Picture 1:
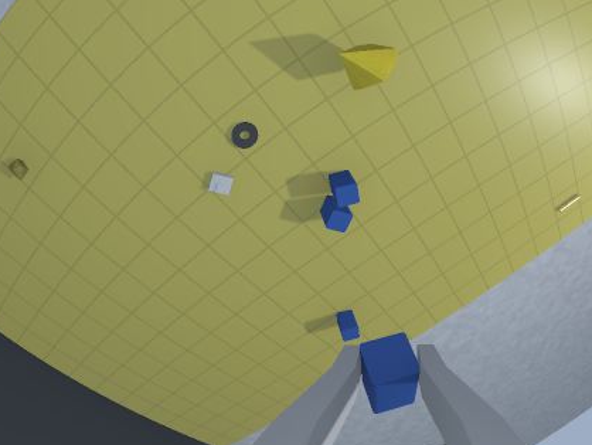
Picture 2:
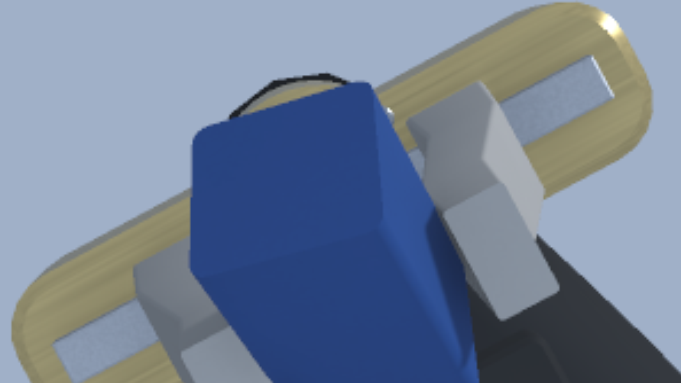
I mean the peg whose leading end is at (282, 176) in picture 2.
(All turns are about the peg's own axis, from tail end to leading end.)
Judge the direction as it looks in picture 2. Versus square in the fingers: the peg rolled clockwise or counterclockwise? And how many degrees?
clockwise, 18.5°

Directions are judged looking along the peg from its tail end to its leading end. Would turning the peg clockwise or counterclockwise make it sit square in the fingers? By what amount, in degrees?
clockwise, 18.5°

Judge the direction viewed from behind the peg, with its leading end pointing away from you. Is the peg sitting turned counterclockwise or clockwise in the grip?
counterclockwise
